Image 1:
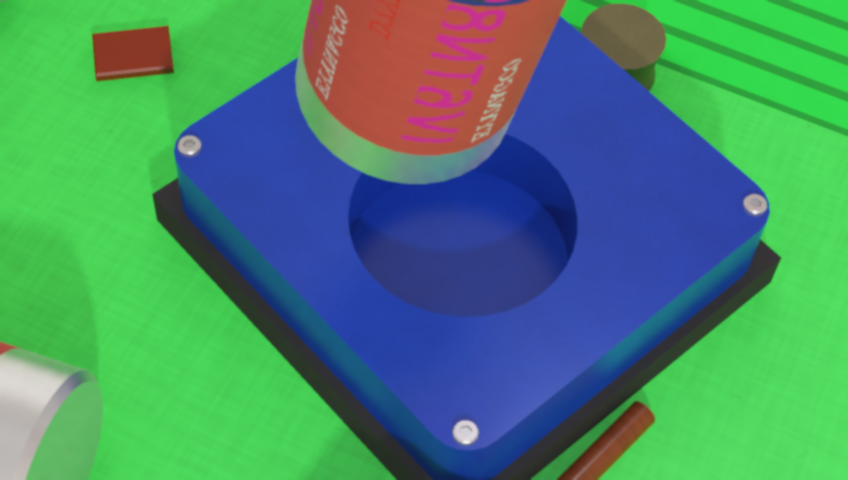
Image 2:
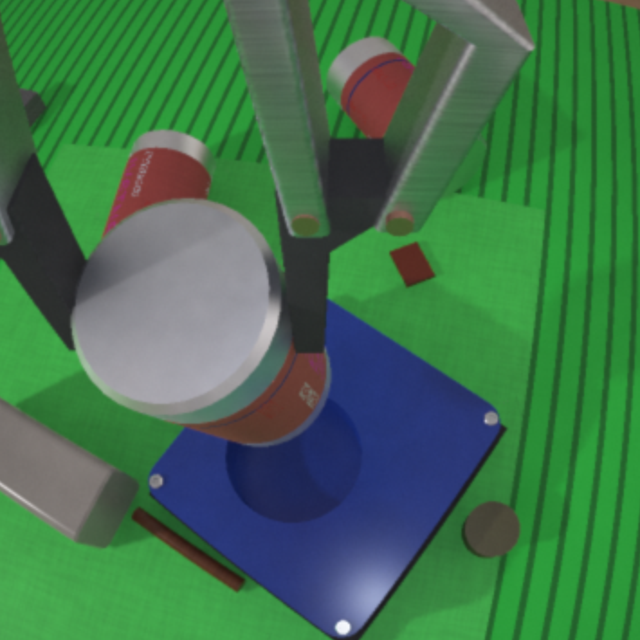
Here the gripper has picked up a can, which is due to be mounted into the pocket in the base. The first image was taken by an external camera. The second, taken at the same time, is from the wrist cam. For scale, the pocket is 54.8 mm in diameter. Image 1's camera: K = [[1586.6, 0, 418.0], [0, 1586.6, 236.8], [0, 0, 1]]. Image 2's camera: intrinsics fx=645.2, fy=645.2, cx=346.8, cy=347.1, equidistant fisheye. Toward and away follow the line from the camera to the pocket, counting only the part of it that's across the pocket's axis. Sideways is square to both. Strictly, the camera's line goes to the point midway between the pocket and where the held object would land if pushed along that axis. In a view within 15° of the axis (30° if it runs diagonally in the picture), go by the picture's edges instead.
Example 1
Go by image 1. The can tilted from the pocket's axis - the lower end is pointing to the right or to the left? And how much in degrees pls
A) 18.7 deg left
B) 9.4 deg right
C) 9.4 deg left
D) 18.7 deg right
C
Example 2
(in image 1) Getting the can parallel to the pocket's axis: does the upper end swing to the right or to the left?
Left
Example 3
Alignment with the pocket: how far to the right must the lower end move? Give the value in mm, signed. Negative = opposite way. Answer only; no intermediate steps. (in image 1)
16
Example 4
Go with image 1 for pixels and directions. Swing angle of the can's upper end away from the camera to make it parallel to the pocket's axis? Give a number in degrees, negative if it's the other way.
4.1
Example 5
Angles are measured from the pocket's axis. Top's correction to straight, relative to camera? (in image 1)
4.1° away from the camera.
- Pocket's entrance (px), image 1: (463, 217)
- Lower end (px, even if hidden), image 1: (403, 93)
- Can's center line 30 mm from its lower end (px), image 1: (431, 10)
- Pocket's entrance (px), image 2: (292, 454)
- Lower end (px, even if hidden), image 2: (262, 377)
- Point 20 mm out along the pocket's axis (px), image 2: (286, 442)
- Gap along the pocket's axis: 49 mm
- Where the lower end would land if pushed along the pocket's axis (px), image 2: (282, 418)
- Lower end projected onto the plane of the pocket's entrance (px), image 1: (397, 220)
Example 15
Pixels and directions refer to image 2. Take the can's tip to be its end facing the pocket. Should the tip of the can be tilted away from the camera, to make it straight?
No
